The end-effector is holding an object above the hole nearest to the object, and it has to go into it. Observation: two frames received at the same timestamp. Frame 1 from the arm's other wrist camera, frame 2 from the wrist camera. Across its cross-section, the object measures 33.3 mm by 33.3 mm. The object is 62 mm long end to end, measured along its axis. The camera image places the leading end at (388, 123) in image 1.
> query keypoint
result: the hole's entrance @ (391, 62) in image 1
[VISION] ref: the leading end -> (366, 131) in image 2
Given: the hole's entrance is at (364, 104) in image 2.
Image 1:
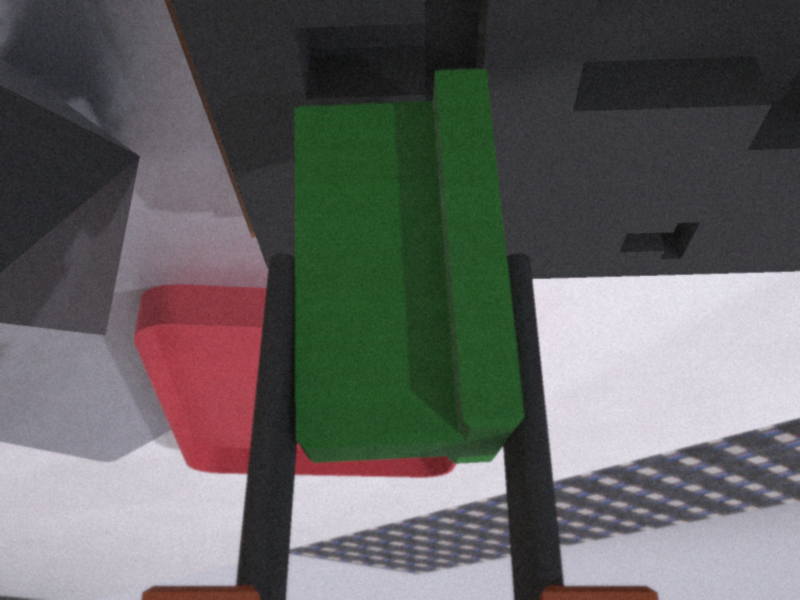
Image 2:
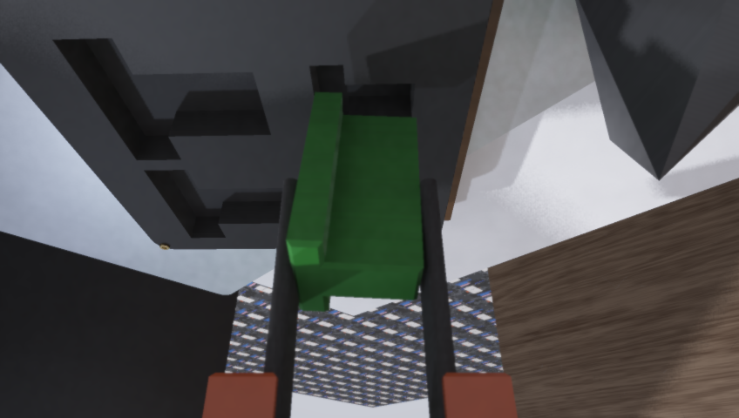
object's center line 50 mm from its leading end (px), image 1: (402, 381)
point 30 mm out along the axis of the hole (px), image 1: (392, 185)
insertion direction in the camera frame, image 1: [-0.01, -0.88, 0.48]
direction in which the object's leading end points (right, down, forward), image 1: [-0.05, -0.93, 0.35]
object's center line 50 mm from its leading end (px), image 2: (358, 248)
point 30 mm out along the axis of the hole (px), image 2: (363, 168)
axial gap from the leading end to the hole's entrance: 14.6 mm
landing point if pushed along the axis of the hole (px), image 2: (366, 102)
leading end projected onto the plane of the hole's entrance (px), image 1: (388, 65)
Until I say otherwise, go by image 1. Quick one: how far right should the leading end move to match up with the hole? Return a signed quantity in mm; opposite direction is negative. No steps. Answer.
0.8
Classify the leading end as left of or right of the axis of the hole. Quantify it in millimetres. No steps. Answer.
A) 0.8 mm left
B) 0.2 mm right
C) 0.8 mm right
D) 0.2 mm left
A
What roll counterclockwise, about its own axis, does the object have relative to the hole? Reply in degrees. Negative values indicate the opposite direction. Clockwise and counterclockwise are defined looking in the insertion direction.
-2.1
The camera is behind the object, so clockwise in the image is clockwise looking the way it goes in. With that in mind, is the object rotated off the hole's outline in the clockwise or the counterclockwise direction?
It's rotated off in the clockwise direction.
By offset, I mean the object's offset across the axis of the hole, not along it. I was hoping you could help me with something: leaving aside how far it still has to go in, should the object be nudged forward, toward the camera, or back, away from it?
forward
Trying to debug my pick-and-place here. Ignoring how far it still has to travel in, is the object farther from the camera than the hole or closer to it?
Farther
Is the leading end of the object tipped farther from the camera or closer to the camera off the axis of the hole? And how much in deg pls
closer, 8.0°
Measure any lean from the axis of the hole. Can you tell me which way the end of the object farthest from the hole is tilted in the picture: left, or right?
Right
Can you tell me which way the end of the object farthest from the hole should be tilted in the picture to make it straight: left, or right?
Left
